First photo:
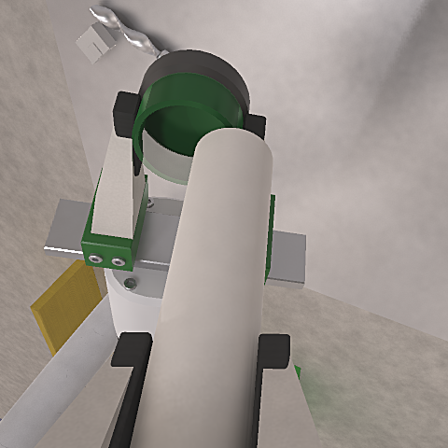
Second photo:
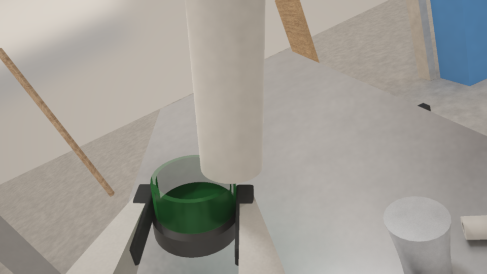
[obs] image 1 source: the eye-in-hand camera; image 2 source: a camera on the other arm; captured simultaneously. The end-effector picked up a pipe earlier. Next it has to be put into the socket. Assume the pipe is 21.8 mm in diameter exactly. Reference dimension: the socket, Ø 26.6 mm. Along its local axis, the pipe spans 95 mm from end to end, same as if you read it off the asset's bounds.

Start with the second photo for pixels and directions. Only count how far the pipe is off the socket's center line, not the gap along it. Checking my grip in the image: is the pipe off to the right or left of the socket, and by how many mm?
Right, 13.5 mm
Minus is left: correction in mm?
-13.5 mm
